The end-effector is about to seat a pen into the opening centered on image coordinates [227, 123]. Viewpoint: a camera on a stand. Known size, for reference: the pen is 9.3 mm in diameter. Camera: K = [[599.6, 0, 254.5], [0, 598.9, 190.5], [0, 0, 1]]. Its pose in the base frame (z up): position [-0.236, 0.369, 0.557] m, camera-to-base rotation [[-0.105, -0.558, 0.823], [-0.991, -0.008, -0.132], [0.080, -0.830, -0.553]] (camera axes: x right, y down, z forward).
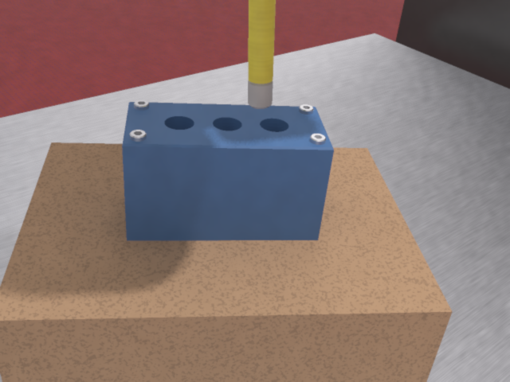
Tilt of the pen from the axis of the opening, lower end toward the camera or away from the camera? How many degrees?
1° toward

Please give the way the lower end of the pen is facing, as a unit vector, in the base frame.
[-0.03, -0.06, -1.00]

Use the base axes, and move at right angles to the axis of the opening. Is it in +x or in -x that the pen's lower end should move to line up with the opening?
+x

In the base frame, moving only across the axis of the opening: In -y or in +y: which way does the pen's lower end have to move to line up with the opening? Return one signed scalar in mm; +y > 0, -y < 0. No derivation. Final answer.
11.5

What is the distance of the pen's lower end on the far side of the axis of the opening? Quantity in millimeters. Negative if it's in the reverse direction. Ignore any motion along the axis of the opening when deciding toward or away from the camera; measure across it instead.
-4.5

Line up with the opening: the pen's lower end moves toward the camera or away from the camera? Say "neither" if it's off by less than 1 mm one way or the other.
away

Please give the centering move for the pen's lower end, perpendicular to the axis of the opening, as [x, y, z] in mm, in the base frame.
[5.9, 11.5, 0.0]

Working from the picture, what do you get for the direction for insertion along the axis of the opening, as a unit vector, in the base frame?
[0.00, 0.00, -1.00]

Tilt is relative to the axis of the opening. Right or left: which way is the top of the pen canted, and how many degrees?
Left, 4 degrees

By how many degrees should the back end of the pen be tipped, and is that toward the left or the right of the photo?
4°, toward the right.

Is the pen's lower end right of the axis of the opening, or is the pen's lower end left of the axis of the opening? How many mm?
12.1 mm right
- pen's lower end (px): [259, 105]
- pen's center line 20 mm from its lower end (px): [261, 54]
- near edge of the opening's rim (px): [226, 130]
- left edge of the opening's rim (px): [212, 122]
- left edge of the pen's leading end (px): [250, 105]
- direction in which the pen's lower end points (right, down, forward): [-0.01, 0.85, 0.53]
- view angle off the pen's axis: 66°
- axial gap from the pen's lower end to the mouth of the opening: 11.5 mm
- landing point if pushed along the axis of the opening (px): [257, 131]
